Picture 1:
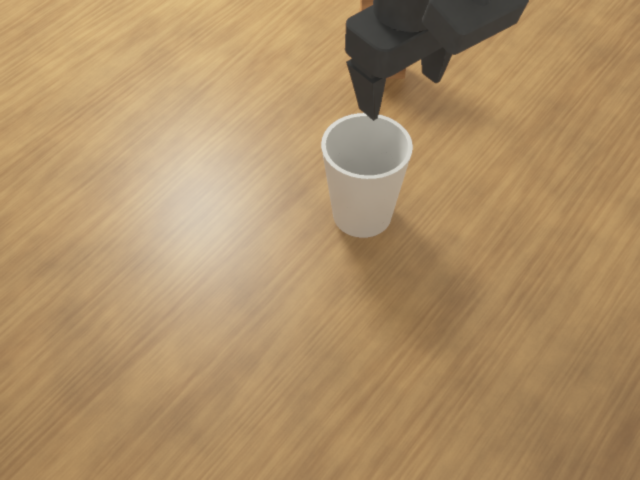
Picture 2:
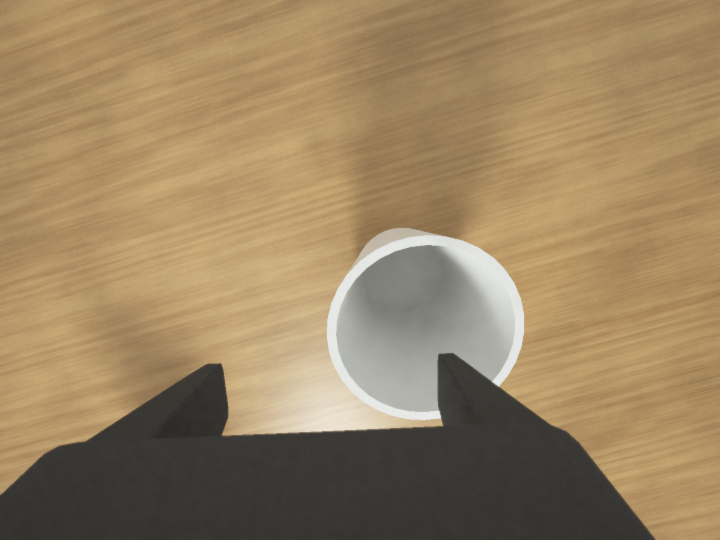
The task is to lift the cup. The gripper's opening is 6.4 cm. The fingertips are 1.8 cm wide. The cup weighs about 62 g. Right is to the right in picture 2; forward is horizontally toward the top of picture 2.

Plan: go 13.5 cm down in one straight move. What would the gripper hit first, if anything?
The cup
